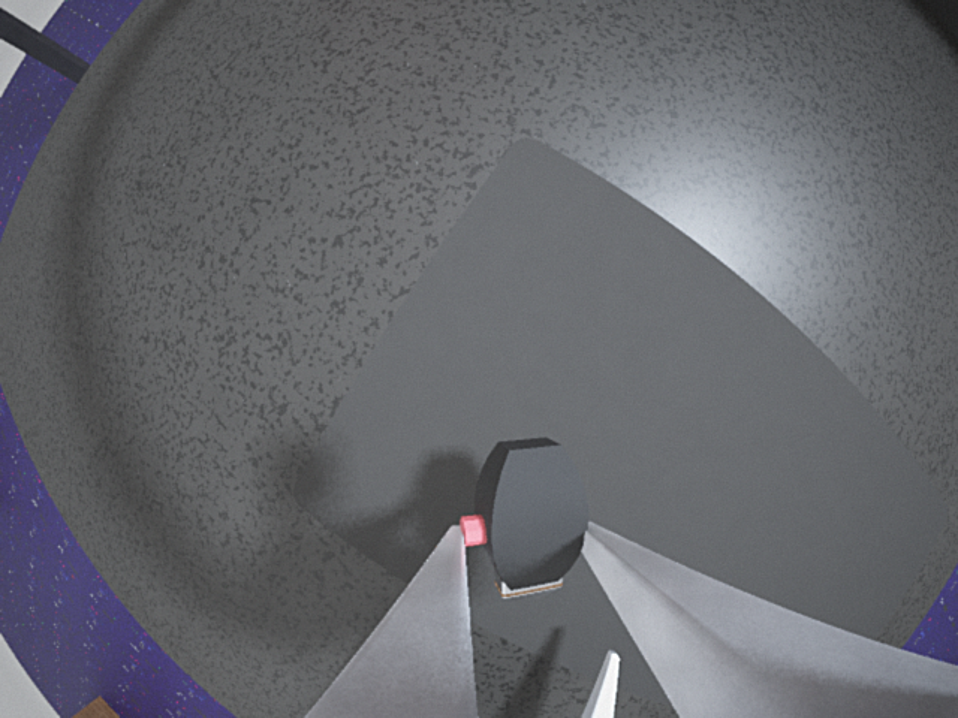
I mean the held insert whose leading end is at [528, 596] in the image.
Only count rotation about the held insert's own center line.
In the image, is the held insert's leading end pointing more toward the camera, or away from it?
away

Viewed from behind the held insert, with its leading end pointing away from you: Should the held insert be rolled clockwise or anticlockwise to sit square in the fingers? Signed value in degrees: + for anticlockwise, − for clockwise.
-9.9

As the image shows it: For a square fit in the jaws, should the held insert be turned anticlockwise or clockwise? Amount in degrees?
clockwise, 9.9°
